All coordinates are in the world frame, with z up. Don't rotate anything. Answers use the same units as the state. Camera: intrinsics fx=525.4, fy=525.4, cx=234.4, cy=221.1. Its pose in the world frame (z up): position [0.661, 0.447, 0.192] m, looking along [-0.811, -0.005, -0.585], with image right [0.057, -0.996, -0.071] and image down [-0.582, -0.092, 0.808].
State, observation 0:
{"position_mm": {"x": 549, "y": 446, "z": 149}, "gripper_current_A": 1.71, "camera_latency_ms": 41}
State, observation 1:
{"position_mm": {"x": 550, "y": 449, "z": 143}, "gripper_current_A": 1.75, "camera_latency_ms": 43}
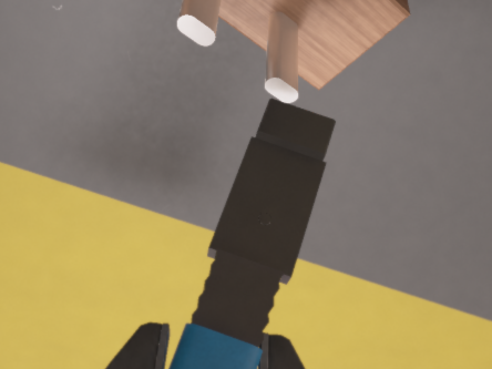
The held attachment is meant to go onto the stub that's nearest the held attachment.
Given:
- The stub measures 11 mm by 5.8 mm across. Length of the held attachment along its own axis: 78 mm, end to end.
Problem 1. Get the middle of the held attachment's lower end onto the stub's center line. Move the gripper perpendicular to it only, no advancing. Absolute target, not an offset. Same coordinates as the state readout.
{"x": 548, "y": 454, "z": 143}
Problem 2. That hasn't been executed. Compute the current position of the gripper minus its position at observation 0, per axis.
{"x": 1, "y": 3, "z": -6}
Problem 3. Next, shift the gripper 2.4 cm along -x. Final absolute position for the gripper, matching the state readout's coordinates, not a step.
{"x": 526, "y": 449, "z": 143}
